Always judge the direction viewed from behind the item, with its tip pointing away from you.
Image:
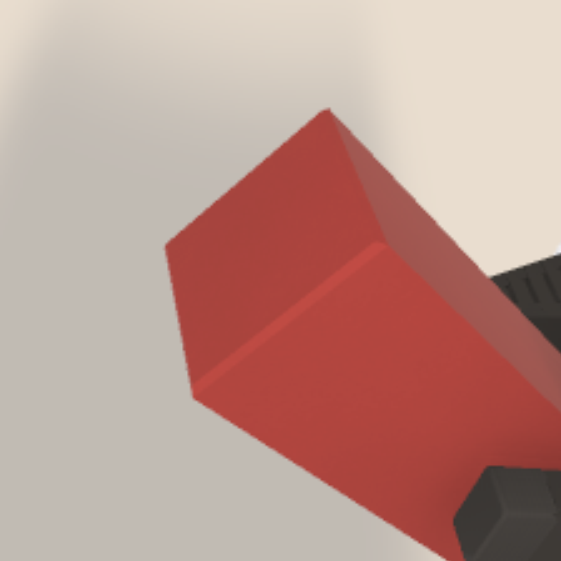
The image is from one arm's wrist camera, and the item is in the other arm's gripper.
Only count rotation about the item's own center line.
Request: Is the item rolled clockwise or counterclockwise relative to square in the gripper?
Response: clockwise
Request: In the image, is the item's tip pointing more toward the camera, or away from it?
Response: toward
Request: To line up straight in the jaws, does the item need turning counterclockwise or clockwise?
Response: counterclockwise
